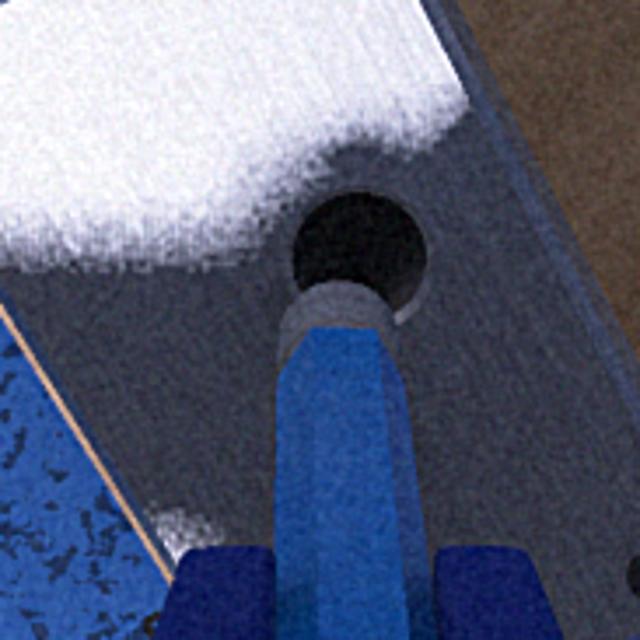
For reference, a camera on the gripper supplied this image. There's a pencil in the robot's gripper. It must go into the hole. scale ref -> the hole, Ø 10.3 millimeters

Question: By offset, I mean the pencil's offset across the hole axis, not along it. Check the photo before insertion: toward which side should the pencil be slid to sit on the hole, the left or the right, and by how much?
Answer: The right, 2.0 mm
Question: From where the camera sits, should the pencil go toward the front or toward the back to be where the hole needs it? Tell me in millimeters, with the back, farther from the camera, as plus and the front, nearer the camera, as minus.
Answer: -4.7 mm
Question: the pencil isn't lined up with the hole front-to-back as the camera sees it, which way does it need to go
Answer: forward, toward the camera
